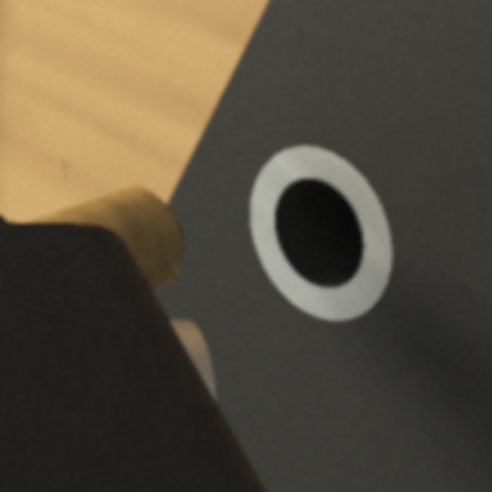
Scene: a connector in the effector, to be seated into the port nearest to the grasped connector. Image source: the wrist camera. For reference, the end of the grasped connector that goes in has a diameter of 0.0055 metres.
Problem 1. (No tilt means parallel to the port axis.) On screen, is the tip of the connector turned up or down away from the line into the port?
up

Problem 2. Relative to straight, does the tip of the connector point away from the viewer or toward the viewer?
toward

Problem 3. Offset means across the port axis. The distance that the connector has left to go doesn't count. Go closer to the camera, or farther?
Closer.

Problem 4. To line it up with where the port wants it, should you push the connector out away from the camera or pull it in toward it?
Pull in

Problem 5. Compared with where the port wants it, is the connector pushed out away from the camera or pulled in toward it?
Pushed out

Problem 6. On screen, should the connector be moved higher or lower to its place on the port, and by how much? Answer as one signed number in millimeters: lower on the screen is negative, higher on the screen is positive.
-2.2 mm

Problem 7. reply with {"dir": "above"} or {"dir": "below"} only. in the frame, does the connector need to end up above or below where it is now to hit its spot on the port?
{"dir": "below"}

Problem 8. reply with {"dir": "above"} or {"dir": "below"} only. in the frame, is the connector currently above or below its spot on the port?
{"dir": "above"}
